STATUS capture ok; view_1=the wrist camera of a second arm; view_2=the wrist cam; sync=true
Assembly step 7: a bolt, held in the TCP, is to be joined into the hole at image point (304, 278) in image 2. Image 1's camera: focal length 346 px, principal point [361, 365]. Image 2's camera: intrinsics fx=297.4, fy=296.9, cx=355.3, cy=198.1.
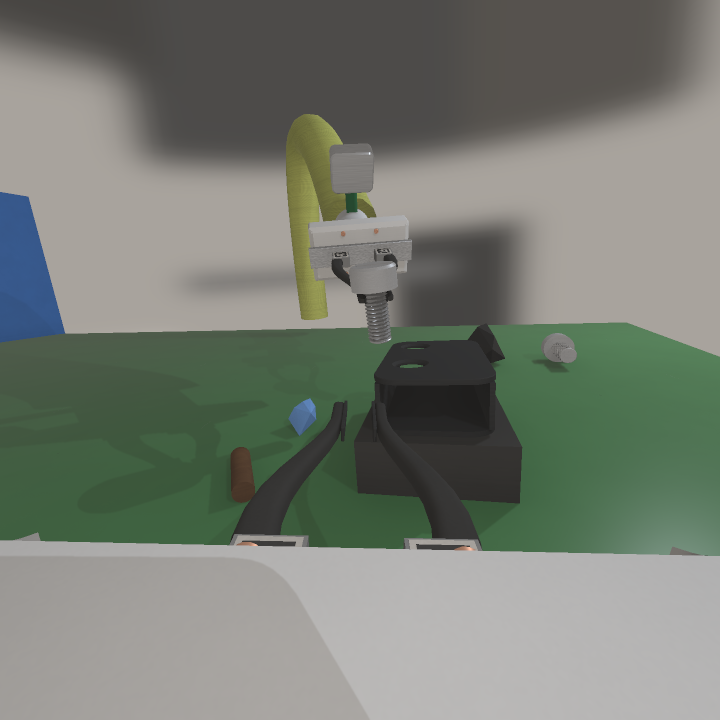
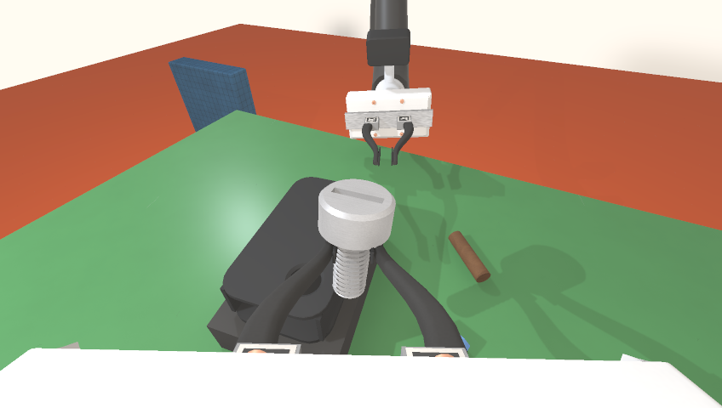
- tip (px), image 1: [380, 339]
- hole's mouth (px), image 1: [415, 346]
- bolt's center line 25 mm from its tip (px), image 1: [377, 312]
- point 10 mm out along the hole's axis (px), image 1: [415, 334]
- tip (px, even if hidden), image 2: [348, 286]
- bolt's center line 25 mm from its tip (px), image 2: [351, 255]
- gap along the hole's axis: 6.3 mm
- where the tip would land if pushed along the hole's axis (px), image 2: [349, 292]
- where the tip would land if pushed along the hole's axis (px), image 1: [380, 347]

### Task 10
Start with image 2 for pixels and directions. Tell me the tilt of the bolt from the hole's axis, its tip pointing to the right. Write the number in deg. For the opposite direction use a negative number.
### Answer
-6.2

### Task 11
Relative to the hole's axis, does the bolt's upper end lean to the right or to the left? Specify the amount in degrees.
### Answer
6.2 deg right

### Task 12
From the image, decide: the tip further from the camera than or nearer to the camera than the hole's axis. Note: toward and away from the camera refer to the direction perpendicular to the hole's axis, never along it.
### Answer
nearer

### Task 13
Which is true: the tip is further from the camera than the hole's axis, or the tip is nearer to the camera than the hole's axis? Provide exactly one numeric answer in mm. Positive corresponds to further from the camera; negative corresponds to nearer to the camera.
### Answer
-14.3

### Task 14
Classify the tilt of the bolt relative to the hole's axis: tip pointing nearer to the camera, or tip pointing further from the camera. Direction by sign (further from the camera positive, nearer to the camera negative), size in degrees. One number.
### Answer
-9.0

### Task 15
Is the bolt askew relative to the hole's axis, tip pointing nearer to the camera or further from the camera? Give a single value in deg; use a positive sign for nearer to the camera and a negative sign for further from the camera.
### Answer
9.0

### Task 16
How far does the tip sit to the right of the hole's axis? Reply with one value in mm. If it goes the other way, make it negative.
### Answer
26.4

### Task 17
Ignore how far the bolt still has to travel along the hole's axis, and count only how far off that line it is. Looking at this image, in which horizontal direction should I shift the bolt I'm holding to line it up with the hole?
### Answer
To the left.

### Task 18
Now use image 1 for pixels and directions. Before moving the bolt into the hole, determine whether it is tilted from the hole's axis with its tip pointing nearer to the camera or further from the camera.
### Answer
further

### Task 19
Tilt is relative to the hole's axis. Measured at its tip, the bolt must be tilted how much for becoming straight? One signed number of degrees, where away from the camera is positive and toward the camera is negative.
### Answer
-10.7°
